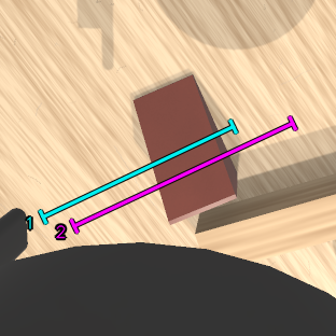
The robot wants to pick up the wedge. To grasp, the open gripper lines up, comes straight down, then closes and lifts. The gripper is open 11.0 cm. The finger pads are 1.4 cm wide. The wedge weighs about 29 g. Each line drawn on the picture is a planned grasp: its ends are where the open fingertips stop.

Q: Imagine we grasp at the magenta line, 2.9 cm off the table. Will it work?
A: No
